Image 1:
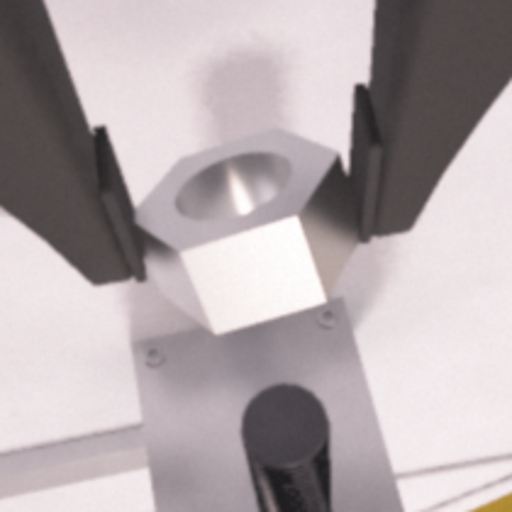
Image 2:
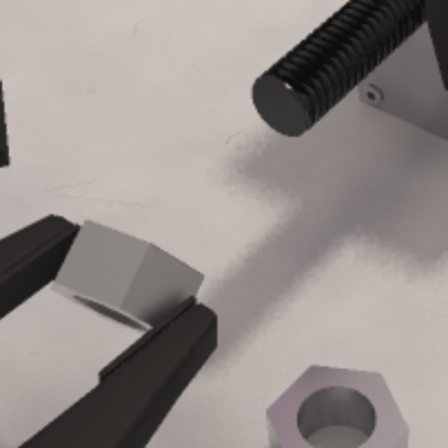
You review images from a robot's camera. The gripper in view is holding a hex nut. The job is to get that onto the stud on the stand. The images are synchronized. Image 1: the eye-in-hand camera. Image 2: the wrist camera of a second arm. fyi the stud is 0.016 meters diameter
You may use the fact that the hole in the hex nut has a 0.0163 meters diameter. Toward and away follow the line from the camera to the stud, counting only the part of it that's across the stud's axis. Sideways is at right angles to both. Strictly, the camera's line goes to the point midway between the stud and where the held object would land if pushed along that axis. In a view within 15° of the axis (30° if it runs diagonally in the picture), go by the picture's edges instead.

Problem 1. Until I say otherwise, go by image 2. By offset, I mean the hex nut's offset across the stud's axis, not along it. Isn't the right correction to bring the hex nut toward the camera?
Yes
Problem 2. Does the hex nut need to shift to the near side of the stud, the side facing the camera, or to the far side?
near
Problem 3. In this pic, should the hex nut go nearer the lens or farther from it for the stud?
Nearer
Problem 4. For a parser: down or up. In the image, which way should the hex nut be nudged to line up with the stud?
up
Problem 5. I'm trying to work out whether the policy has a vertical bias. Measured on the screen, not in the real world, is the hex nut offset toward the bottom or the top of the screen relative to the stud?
Bottom
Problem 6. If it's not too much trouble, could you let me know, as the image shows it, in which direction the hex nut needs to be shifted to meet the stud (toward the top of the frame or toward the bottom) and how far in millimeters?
Toward the top of the frame, 3.3 mm
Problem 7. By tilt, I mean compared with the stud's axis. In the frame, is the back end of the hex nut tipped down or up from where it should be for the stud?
down
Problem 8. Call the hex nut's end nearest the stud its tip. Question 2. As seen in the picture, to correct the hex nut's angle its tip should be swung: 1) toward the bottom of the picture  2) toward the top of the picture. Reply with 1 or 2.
1
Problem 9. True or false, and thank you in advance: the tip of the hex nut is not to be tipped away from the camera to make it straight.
False
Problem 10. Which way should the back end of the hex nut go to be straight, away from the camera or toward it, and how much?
Toward the camera, 17 degrees.
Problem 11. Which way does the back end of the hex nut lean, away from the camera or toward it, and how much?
Away from the camera, 17 degrees.
